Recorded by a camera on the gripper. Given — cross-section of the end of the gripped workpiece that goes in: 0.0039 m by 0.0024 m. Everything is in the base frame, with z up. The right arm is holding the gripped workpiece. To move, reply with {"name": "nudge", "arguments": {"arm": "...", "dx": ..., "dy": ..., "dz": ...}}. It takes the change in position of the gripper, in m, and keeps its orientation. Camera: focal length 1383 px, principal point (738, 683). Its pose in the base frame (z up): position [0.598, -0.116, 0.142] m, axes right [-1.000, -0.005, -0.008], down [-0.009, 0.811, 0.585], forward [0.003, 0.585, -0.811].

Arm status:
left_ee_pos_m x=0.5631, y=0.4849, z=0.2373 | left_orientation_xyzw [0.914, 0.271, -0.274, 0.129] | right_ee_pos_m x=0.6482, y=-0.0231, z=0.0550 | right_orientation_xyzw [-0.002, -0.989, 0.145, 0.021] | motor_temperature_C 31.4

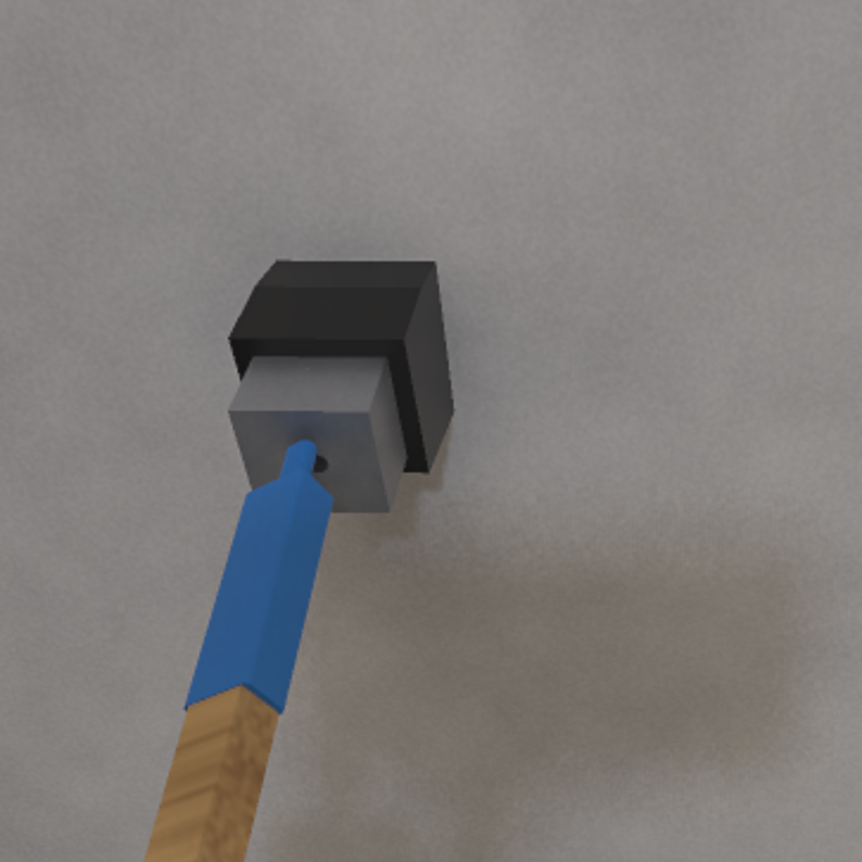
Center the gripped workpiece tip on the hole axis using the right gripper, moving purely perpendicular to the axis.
{"name": "nudge", "arguments": {"arm": "right", "dx": 0.0000, "dy": 0.0032, "dz": -0.0005}}

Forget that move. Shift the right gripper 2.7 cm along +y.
{"name": "nudge", "arguments": {"arm": "right", "dx": 0.0000, "dy": 0.0270, "dz": 0.0000}}
